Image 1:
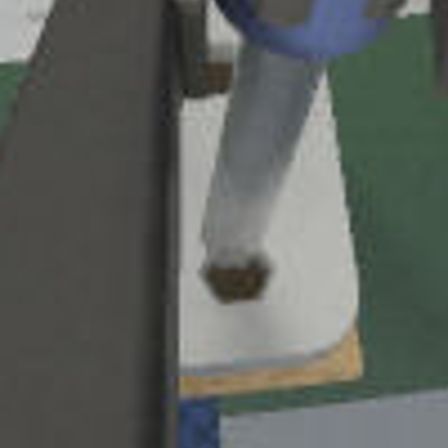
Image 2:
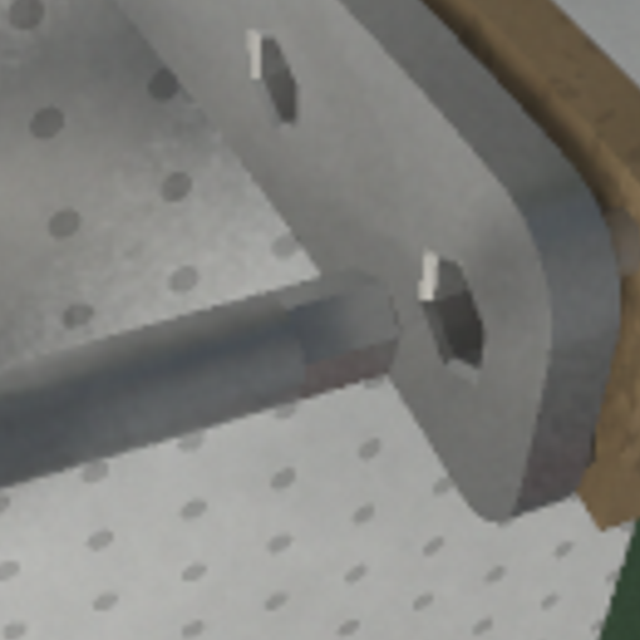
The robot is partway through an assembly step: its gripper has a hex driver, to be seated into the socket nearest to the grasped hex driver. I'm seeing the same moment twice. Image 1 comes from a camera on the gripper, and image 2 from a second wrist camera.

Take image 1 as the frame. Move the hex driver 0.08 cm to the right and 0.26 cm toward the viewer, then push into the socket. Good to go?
No. Tilt the hex driver's tail end 5° to the left and 3° away from the viewer, pivoting on its tip. Turn it 6° anticlockwise, as seen from its tail end. Then make that move, and slide it straight in.
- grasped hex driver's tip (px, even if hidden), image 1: (230, 240)
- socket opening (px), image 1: (237, 271)
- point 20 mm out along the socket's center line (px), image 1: (235, 221)
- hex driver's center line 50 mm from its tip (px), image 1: (268, 105)
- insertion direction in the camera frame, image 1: [0.03, 0.55, 0.84]
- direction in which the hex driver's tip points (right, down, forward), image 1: [-0.06, 0.50, 0.86]
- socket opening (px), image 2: (451, 316)
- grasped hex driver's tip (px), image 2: (377, 318)
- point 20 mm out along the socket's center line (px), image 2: (241, 382)
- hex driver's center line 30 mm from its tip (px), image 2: (56, 412)
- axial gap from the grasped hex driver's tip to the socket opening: 0.58 cm
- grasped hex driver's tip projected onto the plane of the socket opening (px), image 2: (435, 299)
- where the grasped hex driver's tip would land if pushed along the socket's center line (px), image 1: (230, 254)
